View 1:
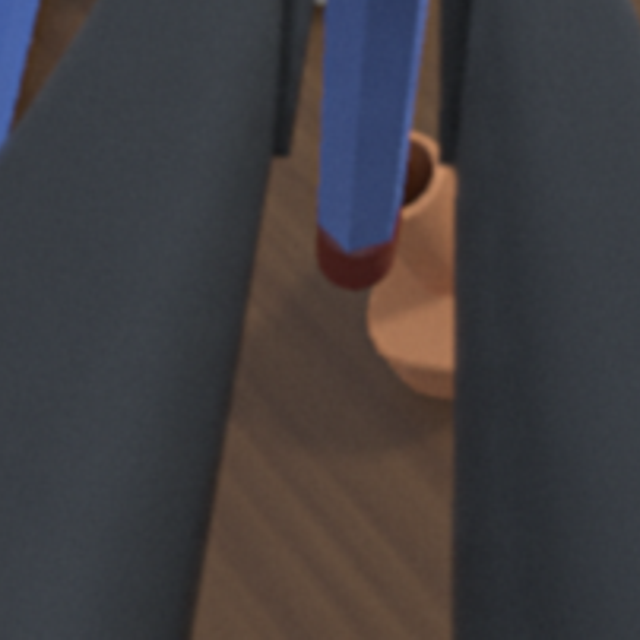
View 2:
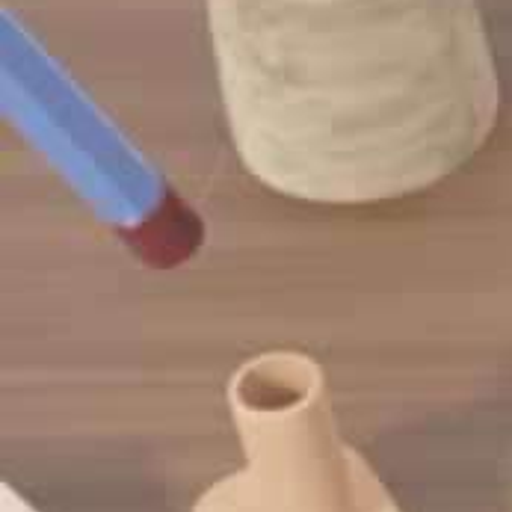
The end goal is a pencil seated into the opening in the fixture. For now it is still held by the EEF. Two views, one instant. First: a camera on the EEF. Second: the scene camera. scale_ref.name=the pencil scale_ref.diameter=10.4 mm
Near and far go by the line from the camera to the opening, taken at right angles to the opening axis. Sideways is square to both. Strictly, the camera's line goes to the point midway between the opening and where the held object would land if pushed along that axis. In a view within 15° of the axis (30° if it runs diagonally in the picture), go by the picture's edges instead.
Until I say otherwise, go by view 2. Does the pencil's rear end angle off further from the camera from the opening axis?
no
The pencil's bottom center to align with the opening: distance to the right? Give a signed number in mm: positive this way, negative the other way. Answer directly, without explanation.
+7.8
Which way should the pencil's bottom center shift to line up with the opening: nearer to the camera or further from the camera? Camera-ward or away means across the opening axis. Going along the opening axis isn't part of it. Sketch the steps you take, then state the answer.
View 2: bottom at (174, 242), opening at (275, 384)
View 1: bottom at (356, 253), opening at (397, 173)
Let g be the gap along the axis, d the offset away from view 2's camera, and s the offset to the right in view 2
s ≈ -7.8 mm
In view 2 it looks 23.6 mm out along the axis: 0.72 g + 0.7 d + 0.01 s = 23.6
In view 1 it looks -4.9 mm out along the axis: 0.49 g - 0.46 d + 0.74 s = -4.9
Solving: g = 17.1 mm, d = 16.3 mm
Answer: nearer
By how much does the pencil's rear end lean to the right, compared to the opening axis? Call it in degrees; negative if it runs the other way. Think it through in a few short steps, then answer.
Bottom at (174, 242)
30 mm back along its center line: (68, 129)
If it were straight, that would be at (125, 86)
The difference has a component of 67.7 px to the left
At about 7.54 px/mm, that's 67.7 / 7.54 = 9.0 mm
Its rear end leans asin(9.0 / 30) = 17° that way, so its bottom points to the right
Answer: -17
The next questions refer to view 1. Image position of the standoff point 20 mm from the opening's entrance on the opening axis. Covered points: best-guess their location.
(356, 112)
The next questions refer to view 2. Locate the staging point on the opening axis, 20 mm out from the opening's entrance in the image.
(246, 286)
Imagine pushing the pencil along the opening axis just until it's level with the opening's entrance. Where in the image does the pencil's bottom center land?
(200, 325)
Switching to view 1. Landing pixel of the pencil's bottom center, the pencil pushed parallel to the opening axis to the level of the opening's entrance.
(393, 299)
